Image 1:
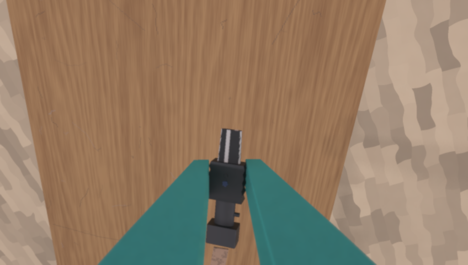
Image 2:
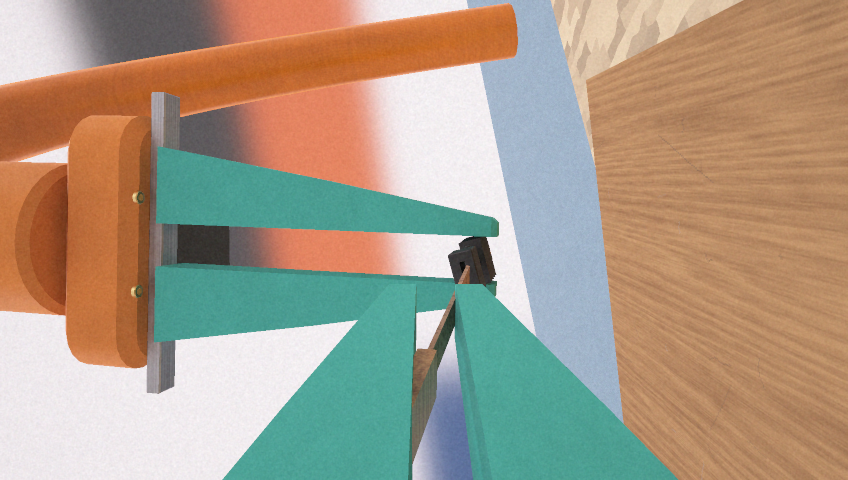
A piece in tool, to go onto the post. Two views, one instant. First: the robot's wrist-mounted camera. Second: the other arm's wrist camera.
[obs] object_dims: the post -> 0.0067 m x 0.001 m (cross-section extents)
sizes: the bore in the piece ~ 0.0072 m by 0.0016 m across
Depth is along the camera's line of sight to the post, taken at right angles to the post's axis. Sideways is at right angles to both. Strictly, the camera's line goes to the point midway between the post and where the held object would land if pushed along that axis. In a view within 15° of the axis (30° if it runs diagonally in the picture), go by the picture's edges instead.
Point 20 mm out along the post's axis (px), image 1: (229, 206)
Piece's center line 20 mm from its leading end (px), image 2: (474, 262)
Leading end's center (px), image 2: (464, 273)
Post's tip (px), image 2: (467, 276)
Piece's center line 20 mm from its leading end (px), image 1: (225, 198)
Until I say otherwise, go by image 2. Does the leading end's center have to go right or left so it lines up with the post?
Right
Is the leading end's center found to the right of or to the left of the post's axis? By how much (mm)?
1.2 mm left
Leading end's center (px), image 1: (222, 242)
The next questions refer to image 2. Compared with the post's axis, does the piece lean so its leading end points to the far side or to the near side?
Near side
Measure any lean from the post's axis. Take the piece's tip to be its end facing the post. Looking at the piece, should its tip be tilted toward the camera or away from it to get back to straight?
away
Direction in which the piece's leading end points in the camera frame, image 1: [-0.08, 0.98, 0.16]
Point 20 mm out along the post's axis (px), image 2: (475, 259)
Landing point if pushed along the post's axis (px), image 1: (220, 249)
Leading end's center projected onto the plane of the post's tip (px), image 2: (463, 277)
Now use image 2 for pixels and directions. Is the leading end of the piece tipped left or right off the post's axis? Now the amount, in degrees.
4 degrees left
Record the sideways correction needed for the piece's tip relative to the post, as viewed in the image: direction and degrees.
Right, 4°
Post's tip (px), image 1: (221, 247)
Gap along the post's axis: 3.6 mm
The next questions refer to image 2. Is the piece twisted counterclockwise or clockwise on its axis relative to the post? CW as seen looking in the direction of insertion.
Clockwise
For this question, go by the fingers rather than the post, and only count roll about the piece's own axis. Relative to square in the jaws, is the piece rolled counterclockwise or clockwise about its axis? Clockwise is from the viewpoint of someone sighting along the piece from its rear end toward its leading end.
Clockwise
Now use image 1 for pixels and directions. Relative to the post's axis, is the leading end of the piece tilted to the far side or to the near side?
Near side
